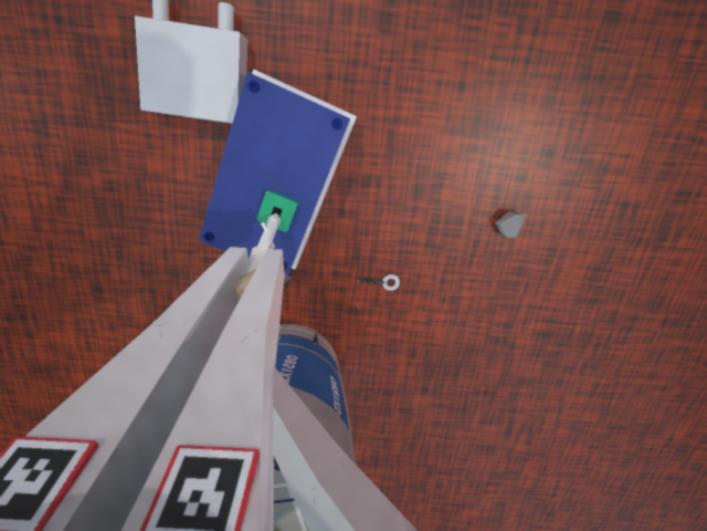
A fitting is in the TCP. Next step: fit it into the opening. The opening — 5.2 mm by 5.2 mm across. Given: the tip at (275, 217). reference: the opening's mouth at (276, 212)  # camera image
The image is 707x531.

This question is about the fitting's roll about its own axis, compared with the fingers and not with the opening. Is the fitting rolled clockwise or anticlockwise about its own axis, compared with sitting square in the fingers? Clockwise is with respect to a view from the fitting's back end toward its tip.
Anticlockwise

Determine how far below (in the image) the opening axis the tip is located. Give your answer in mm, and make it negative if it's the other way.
3.1

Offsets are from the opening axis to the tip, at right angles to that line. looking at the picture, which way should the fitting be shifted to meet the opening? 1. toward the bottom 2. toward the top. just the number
2

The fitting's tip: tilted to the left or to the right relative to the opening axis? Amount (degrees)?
Left, 2.0 degrees

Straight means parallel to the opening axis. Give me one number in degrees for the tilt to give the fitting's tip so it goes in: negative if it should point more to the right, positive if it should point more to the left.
-2.0°

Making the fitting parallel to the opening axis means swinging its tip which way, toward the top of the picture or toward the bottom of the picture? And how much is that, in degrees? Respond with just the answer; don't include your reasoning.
Down, 9.2 degrees

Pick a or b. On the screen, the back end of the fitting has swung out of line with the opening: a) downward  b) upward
a
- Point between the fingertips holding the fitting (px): (258, 259)
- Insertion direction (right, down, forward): [0.01, -0.35, 0.94]
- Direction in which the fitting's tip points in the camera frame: [-0.02, -0.49, 0.87]
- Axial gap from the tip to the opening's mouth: 1.0 mm
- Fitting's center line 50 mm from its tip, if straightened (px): (253, 243)
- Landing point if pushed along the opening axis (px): (275, 217)
